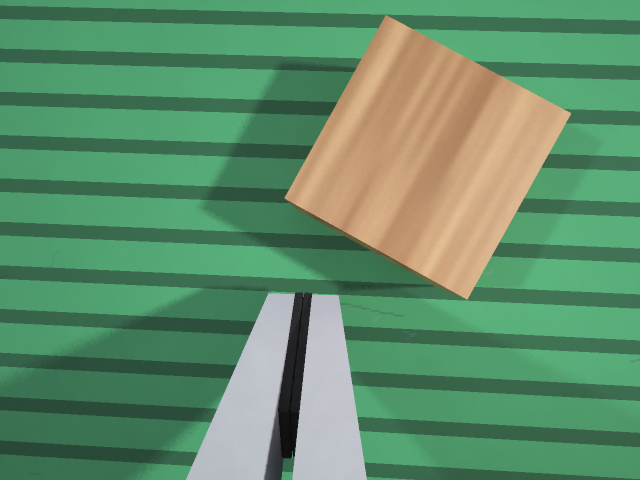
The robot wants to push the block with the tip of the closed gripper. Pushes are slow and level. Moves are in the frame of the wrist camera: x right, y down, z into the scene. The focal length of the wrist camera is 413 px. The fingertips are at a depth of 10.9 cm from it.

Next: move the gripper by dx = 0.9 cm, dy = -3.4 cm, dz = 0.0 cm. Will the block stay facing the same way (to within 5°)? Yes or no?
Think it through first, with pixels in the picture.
The push goes from (304, 314) to (340, 186).
In the picture, it goes mostly up.
The center of mass is at (413, 168).
The push's line passes left of the center of mass.
Pushing up, left of the center of mass, turns it clockwise.
Answer: No

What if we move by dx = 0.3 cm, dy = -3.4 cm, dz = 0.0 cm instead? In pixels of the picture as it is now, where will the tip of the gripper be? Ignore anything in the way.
(315, 185)

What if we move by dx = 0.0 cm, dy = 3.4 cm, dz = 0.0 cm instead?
(304, 442)
